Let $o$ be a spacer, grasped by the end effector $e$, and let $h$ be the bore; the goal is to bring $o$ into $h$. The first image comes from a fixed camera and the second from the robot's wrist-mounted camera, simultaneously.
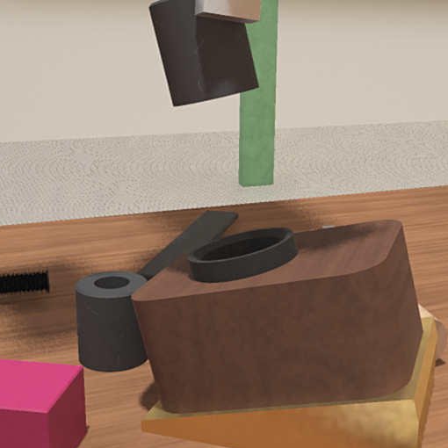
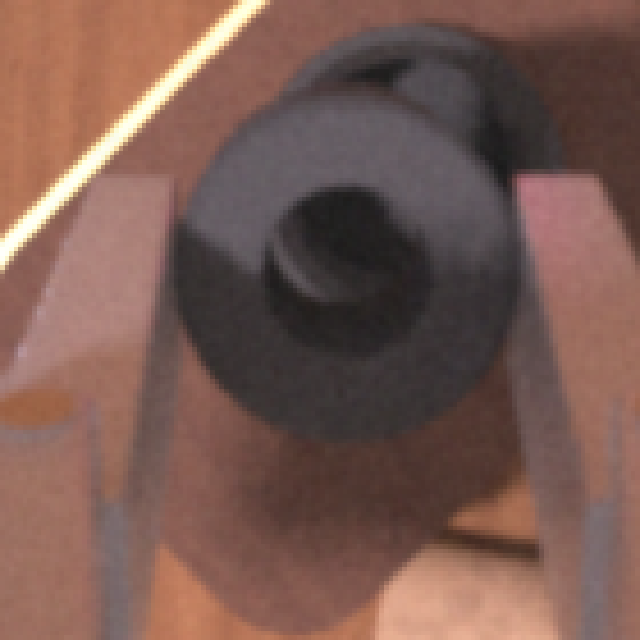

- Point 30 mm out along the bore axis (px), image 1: (214, 140)
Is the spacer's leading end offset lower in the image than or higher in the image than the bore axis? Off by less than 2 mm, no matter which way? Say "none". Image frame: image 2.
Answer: none
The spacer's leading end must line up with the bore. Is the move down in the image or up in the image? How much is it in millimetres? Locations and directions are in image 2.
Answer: 0 mm
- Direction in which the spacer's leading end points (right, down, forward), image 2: [0.00, 0.02, 1.00]
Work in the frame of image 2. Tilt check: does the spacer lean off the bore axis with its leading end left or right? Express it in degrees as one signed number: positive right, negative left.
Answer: 0
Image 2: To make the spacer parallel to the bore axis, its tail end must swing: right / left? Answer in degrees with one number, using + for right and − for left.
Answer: 0
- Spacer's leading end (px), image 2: (342, 229)
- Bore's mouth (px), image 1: (240, 244)
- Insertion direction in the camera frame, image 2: [-0.01, 0.03, 1.00]
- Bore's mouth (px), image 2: (409, 182)
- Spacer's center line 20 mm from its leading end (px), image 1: (198, 20)
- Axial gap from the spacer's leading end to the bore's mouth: 42 mm
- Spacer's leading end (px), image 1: (216, 96)
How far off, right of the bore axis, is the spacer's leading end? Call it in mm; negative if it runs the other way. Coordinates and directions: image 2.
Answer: -7
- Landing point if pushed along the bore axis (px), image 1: (252, 246)
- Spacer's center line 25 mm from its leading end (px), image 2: (346, 268)
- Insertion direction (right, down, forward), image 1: [0.22, 0.95, 0.21]
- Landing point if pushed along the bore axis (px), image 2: (335, 186)
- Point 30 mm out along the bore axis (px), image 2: (426, 210)
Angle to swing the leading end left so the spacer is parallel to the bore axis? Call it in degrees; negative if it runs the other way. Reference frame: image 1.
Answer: 0
